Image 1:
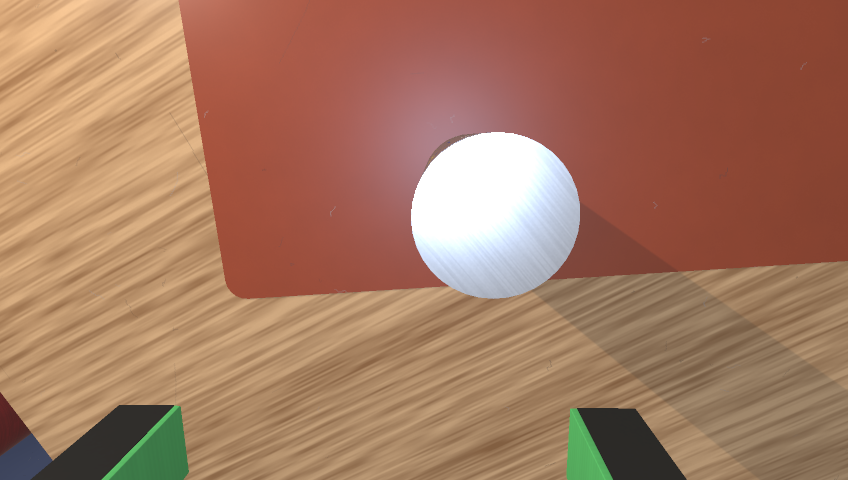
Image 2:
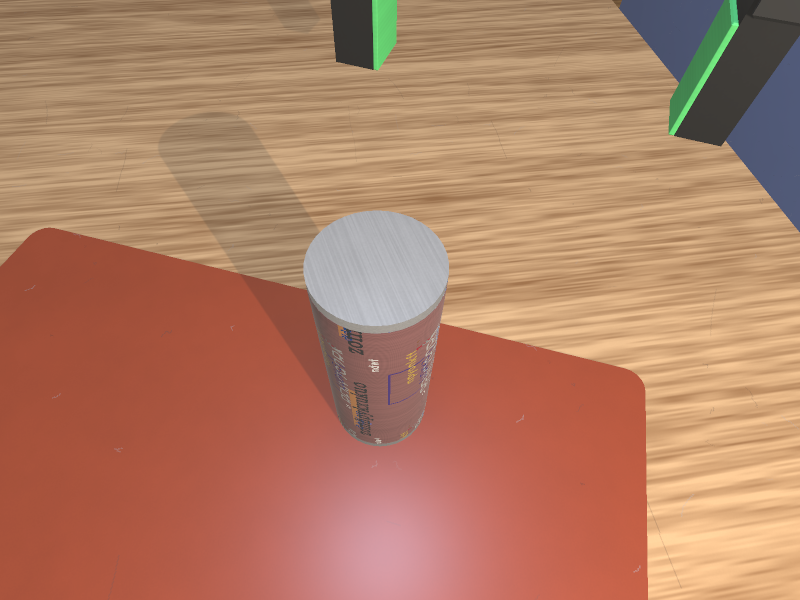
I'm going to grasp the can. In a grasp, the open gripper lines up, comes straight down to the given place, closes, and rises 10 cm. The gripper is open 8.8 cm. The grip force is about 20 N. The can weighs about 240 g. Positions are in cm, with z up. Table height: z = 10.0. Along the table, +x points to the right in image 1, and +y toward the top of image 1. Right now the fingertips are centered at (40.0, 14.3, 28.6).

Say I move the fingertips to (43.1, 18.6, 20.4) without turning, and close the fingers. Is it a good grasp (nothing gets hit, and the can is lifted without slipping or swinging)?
Yes.

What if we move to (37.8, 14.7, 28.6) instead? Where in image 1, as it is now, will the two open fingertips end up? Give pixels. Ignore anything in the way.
(89, 422) and (469, 425)
